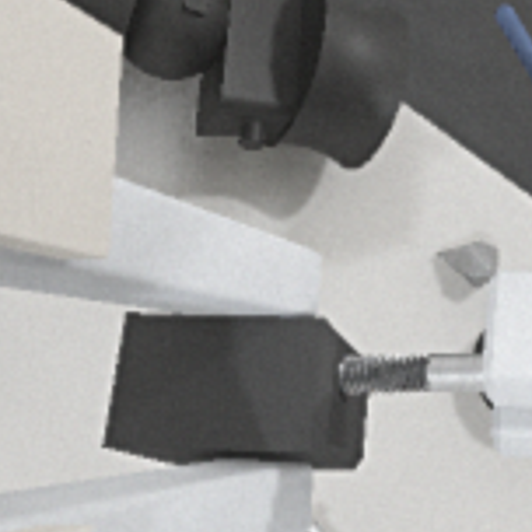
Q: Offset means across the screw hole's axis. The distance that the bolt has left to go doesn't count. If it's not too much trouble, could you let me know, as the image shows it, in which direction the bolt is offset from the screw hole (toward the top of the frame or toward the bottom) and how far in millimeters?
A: Toward the top of the frame, 1 mm
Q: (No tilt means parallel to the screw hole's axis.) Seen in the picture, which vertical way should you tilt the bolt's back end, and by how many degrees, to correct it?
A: Down, 2°
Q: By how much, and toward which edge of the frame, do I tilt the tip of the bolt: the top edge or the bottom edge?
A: 2° toward the top edge
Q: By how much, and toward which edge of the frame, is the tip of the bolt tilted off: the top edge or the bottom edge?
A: 2° toward the bottom edge
